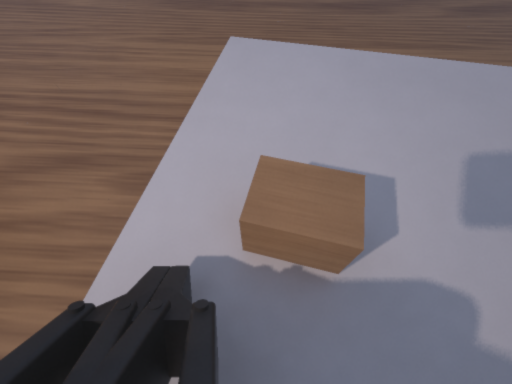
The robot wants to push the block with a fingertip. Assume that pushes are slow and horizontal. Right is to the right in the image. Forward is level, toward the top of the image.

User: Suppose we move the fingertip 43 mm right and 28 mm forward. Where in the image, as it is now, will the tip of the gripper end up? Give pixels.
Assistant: (265, 230)

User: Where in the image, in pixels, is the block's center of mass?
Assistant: (299, 215)

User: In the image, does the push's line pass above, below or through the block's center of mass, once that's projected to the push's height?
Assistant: Above it

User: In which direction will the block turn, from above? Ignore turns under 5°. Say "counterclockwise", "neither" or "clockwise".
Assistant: clockwise
